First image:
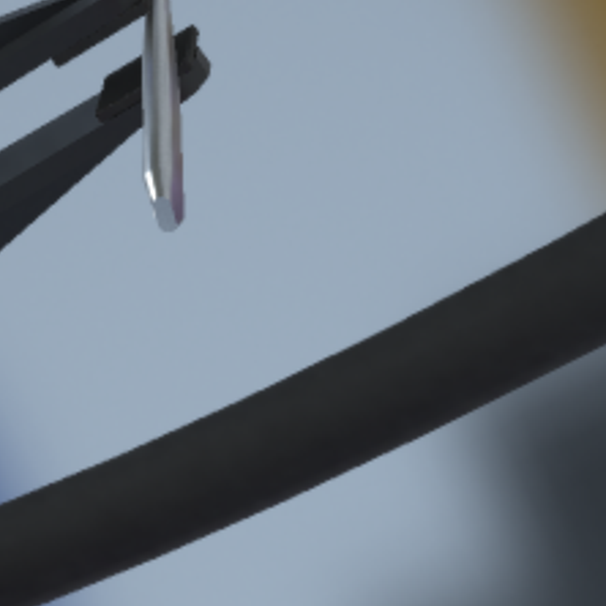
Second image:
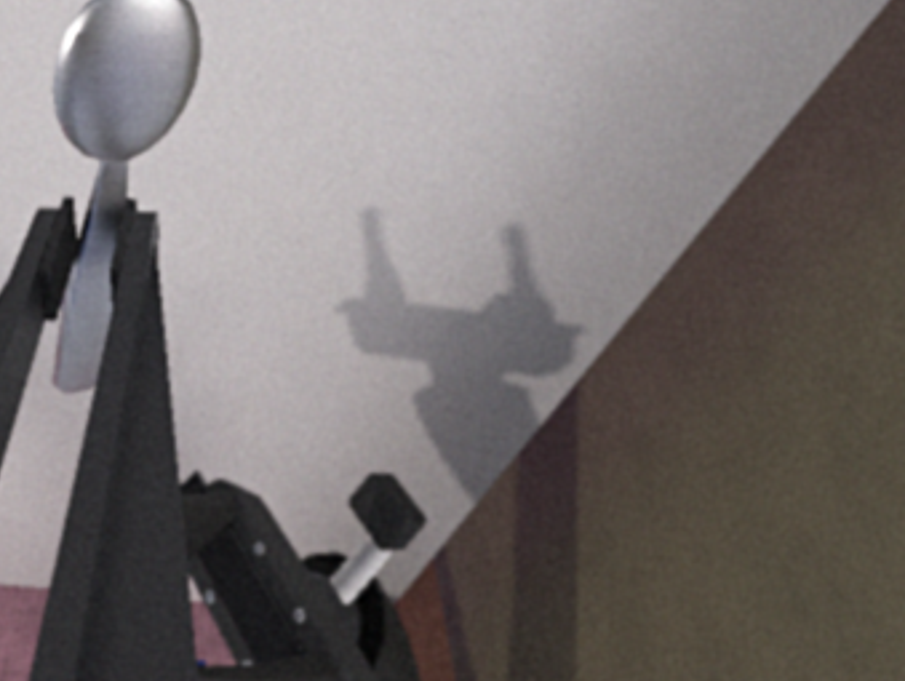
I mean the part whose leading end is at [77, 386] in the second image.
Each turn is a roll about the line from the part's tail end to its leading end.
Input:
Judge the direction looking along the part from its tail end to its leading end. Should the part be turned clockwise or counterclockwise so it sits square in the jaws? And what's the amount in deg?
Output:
23.2° clockwise

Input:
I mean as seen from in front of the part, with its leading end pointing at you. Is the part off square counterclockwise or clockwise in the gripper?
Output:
Clockwise

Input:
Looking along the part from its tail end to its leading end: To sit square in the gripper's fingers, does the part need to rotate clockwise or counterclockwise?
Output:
Clockwise
